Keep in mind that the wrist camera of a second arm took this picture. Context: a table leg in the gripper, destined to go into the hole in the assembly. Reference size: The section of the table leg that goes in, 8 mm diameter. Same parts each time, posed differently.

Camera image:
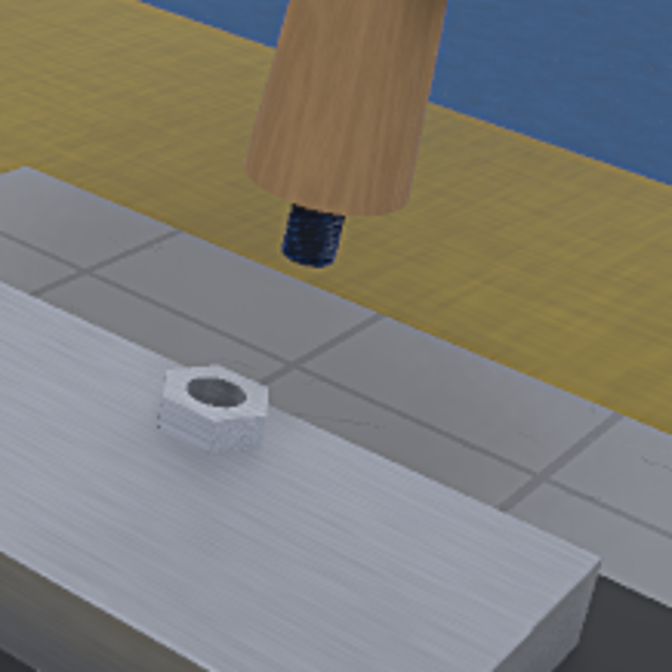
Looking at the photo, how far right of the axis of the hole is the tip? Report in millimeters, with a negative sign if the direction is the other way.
9
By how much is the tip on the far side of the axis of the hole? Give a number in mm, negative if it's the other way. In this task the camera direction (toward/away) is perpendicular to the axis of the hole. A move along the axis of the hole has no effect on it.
-1
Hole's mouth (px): [216, 392]
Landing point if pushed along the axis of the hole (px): [276, 407]
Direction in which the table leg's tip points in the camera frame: [-0.12, 0.91, 0.41]

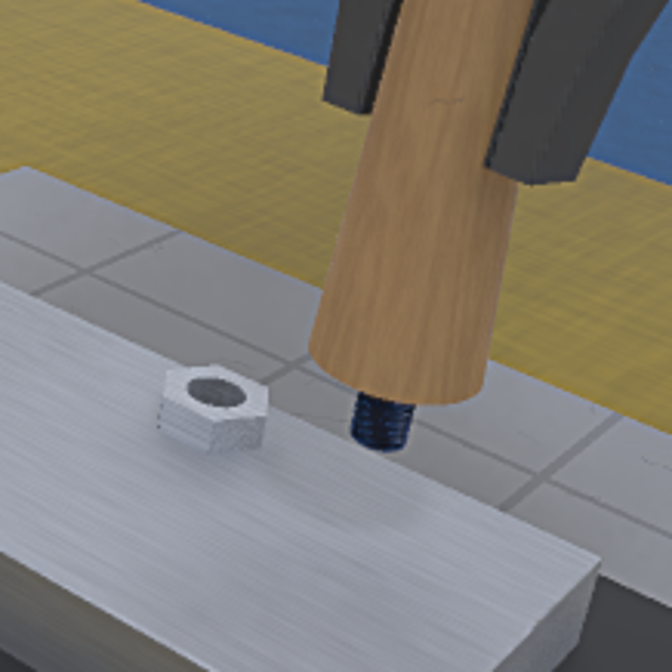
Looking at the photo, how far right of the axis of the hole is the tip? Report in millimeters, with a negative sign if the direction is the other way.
23
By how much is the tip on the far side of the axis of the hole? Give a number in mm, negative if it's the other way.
-16
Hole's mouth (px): [216, 392]
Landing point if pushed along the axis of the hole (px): [367, 480]
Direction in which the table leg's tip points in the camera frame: [-0.09, 0.92, 0.38]
